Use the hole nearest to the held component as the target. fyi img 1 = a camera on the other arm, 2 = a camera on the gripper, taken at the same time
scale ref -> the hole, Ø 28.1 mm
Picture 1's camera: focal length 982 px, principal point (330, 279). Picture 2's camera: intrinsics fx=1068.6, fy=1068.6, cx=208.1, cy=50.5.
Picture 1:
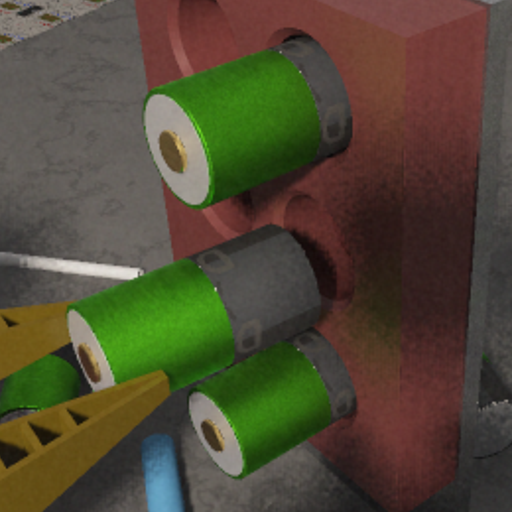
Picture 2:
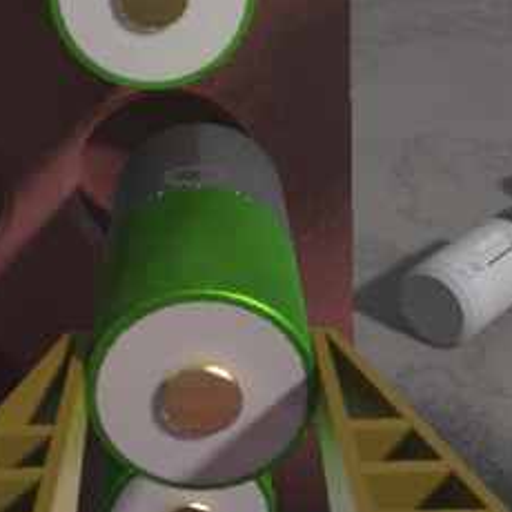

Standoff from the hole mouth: 10.9 mm
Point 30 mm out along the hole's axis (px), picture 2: (171, 269)
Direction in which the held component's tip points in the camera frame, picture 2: [-0.01, -0.30, 0.95]
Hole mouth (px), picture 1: (312, 251)

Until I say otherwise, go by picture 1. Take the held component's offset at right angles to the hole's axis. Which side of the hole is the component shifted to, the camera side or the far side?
The camera side, 4.7 mm.

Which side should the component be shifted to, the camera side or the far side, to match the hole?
The far side, 4.7 mm.
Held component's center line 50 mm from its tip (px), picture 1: (92, 361)
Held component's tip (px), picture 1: (289, 275)
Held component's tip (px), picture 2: (199, 200)
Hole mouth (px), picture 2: (162, 180)

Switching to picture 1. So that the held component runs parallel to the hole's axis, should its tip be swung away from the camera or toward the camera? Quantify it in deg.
Away, 3°

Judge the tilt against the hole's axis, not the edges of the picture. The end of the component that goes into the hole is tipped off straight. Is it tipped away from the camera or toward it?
toward
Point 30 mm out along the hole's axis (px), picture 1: (209, 301)
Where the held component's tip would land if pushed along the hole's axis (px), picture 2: (194, 171)

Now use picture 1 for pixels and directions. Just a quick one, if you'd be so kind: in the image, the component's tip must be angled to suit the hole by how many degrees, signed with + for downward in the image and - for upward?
-3°
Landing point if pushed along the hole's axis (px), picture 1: (326, 257)

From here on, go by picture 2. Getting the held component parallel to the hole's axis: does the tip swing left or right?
Left
